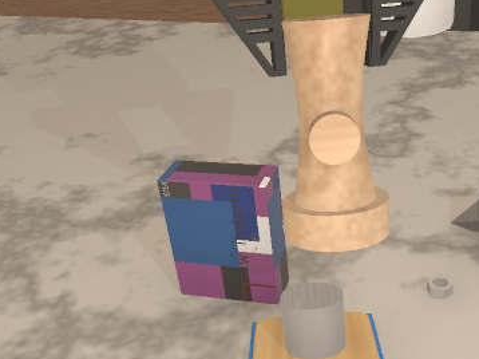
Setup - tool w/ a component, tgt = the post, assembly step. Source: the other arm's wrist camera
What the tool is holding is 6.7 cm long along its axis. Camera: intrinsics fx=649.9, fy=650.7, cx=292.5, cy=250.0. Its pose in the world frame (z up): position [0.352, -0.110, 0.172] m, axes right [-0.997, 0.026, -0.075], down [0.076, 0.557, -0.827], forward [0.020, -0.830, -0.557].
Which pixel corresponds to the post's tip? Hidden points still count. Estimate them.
[311, 295]
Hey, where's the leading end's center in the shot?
[337, 232]
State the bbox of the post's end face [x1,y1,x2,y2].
[280, 281, 343, 309]
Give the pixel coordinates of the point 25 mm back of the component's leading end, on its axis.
[332, 158]
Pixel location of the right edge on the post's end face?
[343, 293]
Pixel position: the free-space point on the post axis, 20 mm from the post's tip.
[307, 243]
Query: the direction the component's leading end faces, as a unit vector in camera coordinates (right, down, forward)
[0.08, 0.92, 0.37]
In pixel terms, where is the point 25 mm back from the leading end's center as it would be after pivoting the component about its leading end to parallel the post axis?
[332, 158]
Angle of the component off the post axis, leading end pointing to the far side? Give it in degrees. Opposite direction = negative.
0
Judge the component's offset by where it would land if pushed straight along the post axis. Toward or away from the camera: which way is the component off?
Toward the camera
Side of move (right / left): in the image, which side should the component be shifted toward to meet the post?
Left
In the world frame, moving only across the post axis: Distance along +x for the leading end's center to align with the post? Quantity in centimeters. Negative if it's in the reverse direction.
+0.98
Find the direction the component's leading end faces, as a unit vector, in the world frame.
[0.00, 0.21, -0.98]
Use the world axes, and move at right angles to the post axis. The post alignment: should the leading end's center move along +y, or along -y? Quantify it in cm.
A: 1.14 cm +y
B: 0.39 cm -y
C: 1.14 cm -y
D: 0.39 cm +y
C
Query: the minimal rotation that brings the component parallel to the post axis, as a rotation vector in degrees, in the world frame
[0, 0, 0]
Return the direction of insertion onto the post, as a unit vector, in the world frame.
[0.00, 0.21, -0.98]
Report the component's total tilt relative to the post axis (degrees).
0
